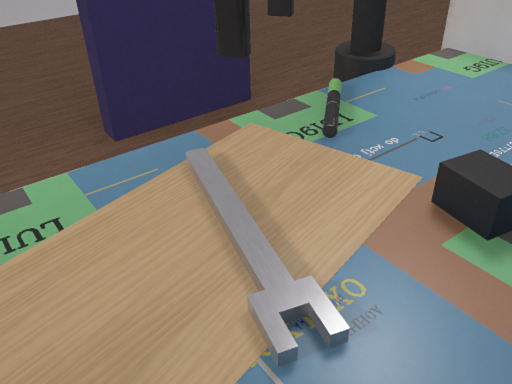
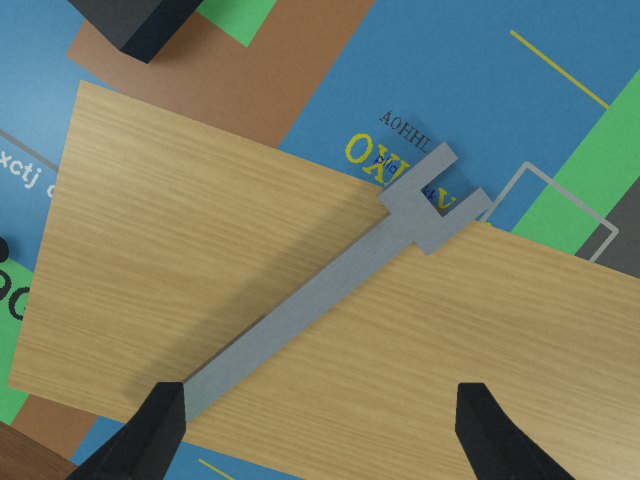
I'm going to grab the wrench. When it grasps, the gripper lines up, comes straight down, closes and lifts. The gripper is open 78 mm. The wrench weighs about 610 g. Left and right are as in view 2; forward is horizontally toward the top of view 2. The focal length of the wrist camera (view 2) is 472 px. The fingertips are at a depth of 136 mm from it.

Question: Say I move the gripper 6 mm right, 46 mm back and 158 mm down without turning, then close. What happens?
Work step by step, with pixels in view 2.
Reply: Open fingertips: (269, 337) and (391, 337)
Their height above the table: 5 mm
Way in: a finger hits the wrench at (255, 331).
Answer: A finger hits the wrench on the way in.
